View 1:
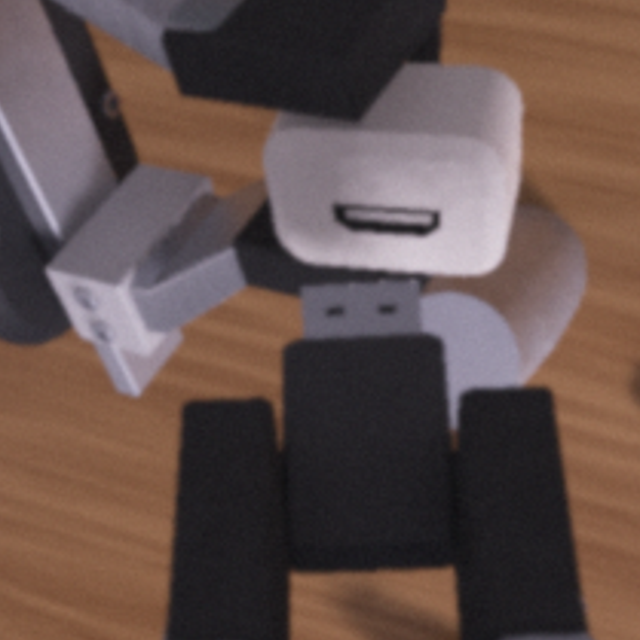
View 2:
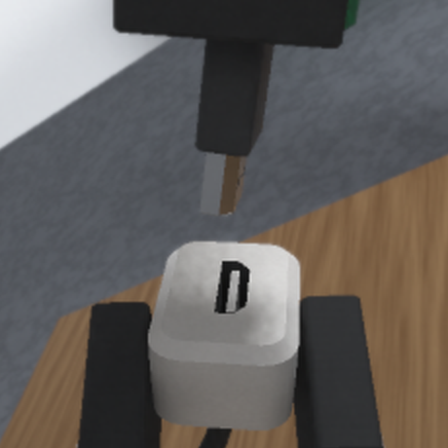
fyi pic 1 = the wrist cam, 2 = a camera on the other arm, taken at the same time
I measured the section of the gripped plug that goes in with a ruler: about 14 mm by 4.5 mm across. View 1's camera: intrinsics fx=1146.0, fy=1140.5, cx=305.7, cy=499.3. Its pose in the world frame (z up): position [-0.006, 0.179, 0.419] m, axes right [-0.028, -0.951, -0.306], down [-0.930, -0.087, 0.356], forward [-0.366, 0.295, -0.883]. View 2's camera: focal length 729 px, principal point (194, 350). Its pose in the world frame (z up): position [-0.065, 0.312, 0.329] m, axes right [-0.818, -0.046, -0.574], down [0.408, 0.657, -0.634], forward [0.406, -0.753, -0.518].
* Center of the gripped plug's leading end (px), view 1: (360, 294)
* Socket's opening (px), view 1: (386, 220)
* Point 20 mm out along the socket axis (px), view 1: (353, 333)
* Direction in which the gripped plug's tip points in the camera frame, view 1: [-0.01, -0.87, 0.49]
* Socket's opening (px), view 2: (233, 286)
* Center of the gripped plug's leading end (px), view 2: (222, 202)
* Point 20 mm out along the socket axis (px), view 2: (235, 173)
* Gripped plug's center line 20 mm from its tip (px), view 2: (240, 59)
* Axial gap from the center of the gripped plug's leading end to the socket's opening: 15 mm
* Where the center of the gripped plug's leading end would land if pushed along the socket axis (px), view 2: (222, 285)
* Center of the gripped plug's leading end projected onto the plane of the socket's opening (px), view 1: (385, 210)
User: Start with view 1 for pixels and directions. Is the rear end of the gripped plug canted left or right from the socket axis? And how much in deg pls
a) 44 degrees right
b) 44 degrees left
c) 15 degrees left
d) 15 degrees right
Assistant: d
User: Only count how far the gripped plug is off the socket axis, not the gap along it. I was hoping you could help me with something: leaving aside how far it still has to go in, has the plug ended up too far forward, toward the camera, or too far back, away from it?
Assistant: forward
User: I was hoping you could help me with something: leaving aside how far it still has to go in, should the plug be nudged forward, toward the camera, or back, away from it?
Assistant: back
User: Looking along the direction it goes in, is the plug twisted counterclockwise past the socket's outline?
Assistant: No.
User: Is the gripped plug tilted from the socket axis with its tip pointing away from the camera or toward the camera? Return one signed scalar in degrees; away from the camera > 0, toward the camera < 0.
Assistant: -1
